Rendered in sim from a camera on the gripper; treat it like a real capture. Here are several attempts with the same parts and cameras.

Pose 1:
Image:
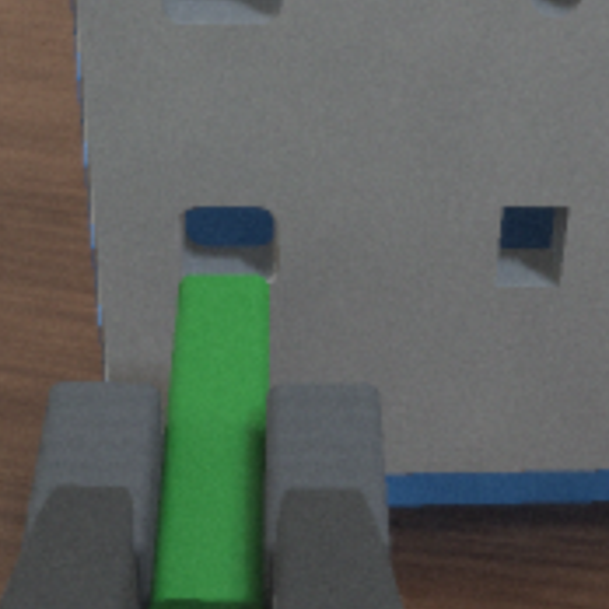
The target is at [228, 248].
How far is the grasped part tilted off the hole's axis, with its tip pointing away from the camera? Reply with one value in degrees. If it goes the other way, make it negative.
0

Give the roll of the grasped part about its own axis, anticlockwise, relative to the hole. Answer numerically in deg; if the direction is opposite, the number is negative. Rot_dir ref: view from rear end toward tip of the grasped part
0

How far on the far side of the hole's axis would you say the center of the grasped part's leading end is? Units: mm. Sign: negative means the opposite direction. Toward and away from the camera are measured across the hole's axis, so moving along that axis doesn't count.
0.0

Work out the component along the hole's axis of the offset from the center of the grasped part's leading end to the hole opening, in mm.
10.6 mm

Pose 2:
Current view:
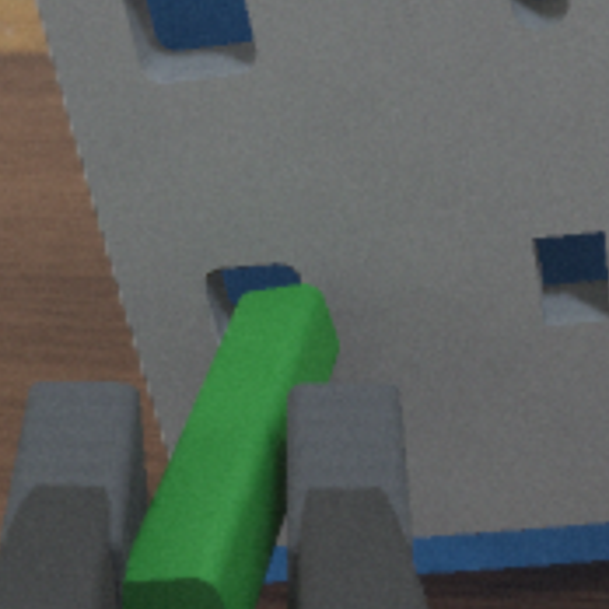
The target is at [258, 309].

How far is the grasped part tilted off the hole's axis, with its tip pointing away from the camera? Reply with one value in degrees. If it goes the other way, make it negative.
0

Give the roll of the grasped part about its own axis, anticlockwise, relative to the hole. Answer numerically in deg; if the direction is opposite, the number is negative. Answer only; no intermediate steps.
7

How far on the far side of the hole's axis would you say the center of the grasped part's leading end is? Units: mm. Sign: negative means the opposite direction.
-1.2

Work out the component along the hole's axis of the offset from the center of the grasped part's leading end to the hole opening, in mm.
3.3 mm

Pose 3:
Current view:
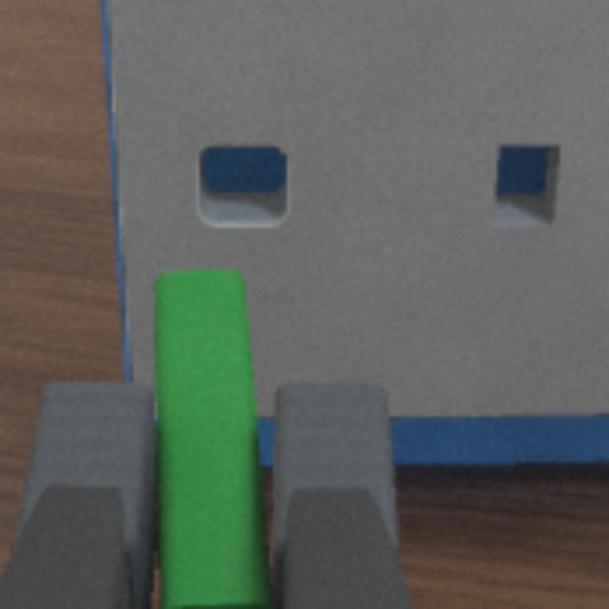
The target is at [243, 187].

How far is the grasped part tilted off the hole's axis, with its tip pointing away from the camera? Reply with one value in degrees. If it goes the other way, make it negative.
-5

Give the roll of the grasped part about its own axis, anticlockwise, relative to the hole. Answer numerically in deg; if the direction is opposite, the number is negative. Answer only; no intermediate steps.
0

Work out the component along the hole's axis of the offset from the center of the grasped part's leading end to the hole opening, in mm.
24.0 mm

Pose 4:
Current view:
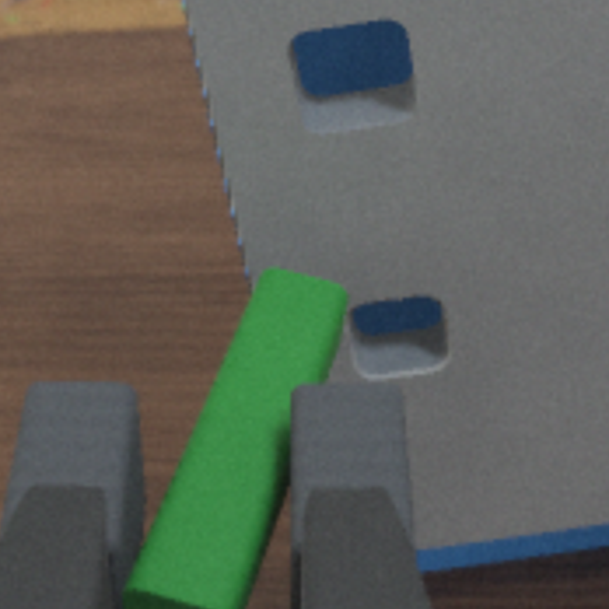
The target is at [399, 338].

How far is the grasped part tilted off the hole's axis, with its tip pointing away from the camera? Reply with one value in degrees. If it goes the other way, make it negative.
-1

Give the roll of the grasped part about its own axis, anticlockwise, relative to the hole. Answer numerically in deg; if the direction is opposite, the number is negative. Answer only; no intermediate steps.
-17

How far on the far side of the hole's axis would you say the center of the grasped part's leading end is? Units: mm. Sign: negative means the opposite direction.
-9.6

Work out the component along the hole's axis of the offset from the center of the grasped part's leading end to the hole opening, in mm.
6.5 mm

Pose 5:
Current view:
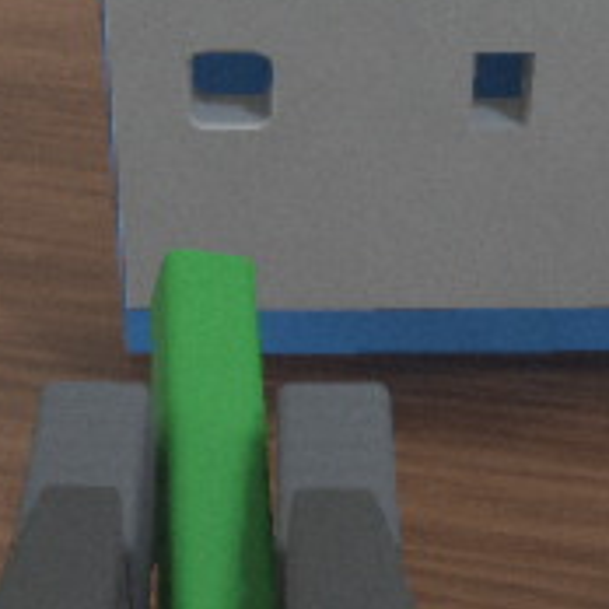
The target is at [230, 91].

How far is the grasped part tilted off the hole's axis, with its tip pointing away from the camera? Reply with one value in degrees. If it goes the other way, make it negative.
-7

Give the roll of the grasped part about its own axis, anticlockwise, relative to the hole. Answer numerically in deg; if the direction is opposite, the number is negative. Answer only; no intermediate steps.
-14

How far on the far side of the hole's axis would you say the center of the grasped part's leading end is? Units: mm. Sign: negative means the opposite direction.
0.4

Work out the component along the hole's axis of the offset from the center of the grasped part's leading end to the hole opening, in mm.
36.4 mm

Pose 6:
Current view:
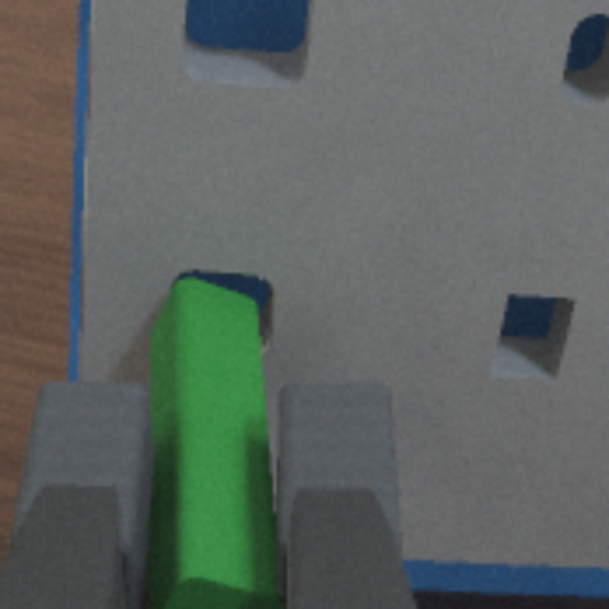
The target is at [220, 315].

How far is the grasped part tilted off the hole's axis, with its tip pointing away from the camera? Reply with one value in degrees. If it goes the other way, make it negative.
2

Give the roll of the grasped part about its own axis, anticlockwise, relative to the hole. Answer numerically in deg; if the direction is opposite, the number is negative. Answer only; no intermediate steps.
-19

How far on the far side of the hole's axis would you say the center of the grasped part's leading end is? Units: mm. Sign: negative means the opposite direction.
0.0

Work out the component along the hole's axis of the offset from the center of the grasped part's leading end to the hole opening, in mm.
1.4 mm

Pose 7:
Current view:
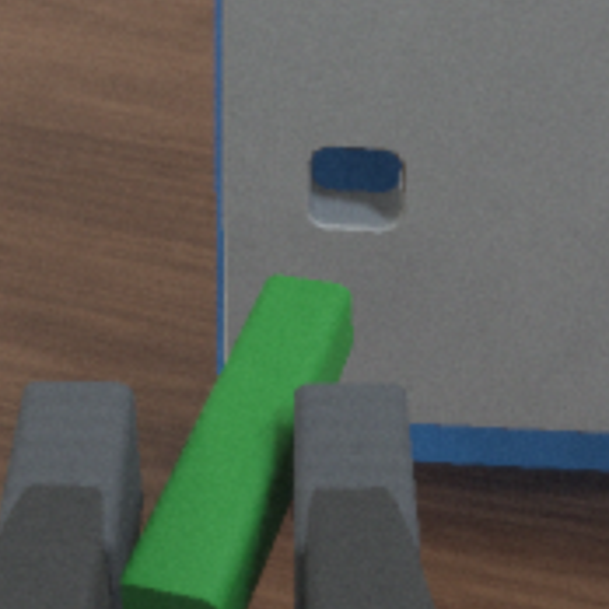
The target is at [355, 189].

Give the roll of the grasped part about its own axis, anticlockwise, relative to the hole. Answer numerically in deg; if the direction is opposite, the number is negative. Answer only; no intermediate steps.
3

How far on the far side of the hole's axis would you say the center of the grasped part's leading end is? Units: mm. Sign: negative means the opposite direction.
3.7

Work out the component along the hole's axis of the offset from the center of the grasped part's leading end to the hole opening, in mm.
17.7 mm

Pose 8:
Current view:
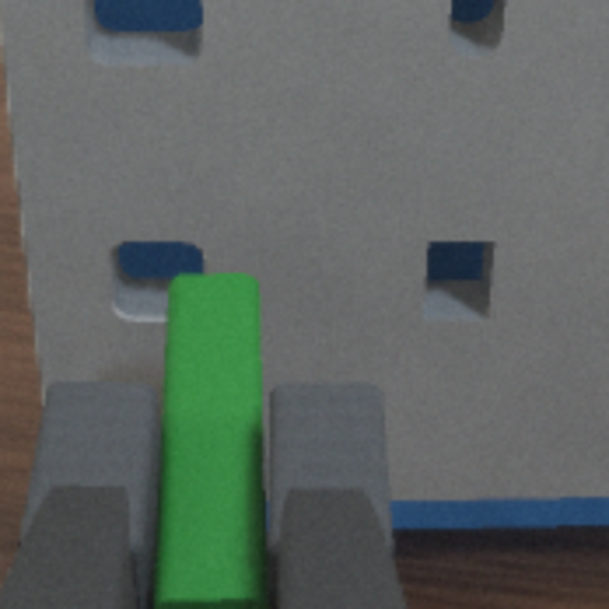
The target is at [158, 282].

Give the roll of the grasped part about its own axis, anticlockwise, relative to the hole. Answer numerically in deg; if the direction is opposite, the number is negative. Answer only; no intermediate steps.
0

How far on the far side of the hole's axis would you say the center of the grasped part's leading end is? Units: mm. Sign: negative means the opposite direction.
-5.0

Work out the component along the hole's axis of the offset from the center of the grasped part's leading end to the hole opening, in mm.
10.4 mm
